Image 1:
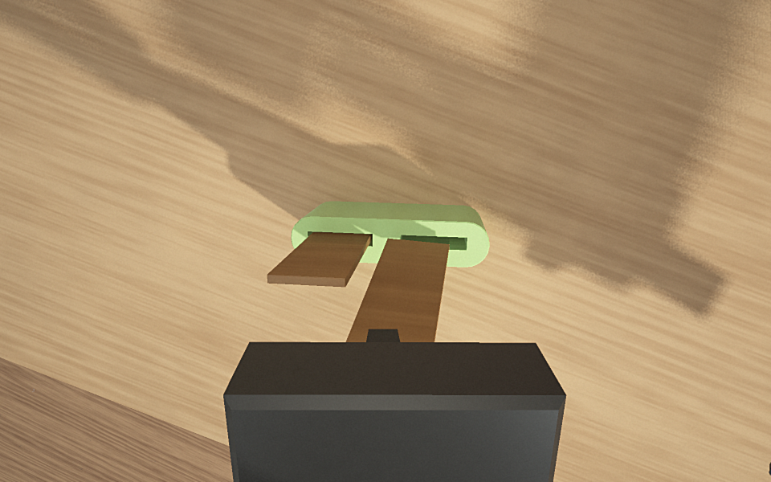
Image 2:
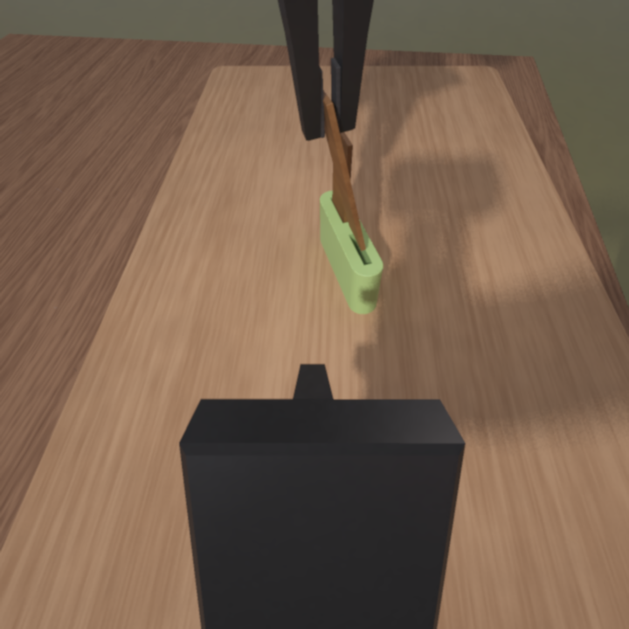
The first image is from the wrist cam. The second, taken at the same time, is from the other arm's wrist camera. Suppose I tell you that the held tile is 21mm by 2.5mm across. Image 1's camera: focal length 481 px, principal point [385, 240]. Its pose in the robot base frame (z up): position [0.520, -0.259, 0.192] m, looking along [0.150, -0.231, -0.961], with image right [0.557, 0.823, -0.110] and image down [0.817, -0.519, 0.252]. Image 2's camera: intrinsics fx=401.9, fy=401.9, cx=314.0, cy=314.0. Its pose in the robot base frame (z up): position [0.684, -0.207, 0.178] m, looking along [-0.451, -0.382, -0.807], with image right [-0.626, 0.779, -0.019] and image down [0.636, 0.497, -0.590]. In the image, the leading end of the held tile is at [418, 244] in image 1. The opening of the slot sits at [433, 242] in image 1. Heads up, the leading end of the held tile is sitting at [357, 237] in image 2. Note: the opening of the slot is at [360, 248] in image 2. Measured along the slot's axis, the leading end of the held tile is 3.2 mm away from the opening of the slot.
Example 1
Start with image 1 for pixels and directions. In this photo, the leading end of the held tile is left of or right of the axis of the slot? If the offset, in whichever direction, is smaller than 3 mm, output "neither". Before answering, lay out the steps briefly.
Tip at [418, 244], slot at [433, 242]
Gap along the axis ≈ 3.2 mm
Pushed straight in, it lands at [418, 241]
Its miss has a component of 14.5 px left
Scale that way ≈ 2.91 px/mm
Offset = 14.5 / 2.91 = 5.0 mm
Final answer: left
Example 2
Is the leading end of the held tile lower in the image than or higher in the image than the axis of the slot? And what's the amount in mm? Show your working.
Tip at [418, 244], slot at [433, 242]
Gap along the axis ≈ 3.2 mm
Pushed straight in, it lands at [418, 241]
Its miss has a component of 0.4 px up in the image
Scale that way ≈ 2.81 px/mm
Offset = 0.4 / 2.81 = 0.1 mm
Final answer: higher, 0.1 mm
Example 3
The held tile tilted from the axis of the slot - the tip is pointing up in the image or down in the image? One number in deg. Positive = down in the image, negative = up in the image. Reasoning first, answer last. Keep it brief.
Tip at [418, 244]
30 mm back along its center line: [404, 293]
If it were straight, that would be at [413, 272]
The difference has a component of 23.0 px down in the image
At about 3.36 px/mm, that's 23.0 / 3.36 = 6.8 mm
Its rear end leans asin(6.8 / 30) = 13° that way, so its tip points up in the image
Final answer: -13
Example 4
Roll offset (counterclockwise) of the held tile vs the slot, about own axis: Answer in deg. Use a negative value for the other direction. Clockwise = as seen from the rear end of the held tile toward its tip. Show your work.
Across its tip, its midline runs from [387, 241] to [449, 247]
Matched to the slot, that would run from [387, 242] to [449, 246]
So it's rolled about 2° clockwise
Final answer: -2
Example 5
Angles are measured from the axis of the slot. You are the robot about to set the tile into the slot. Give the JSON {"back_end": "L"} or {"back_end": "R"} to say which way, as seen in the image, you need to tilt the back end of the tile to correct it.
{"back_end": "R"}
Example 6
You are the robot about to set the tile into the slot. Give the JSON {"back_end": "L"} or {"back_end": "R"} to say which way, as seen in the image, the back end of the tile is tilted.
{"back_end": "L"}
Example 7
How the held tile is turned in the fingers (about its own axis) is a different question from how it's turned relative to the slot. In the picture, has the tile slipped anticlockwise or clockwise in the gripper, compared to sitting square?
clockwise
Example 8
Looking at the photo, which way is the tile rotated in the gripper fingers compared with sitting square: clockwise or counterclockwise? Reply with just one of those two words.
clockwise
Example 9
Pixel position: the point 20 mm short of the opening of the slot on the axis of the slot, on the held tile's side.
[432, 259]
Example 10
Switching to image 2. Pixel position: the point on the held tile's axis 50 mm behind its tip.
[336, 150]
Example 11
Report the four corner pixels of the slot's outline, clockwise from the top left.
[348, 234], [356, 233], [372, 263], [363, 265]
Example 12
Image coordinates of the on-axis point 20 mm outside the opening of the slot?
[363, 218]
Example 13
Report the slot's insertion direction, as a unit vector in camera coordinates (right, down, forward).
[0.02, 0.59, 0.81]
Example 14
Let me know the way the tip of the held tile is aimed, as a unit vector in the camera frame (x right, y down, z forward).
[0.26, 0.58, 0.77]
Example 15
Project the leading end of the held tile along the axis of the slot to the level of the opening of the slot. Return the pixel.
[356, 242]
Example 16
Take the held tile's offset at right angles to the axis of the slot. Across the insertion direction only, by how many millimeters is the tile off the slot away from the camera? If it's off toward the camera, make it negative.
+4.6 mm
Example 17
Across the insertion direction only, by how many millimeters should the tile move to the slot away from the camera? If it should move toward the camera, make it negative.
-4.6 mm
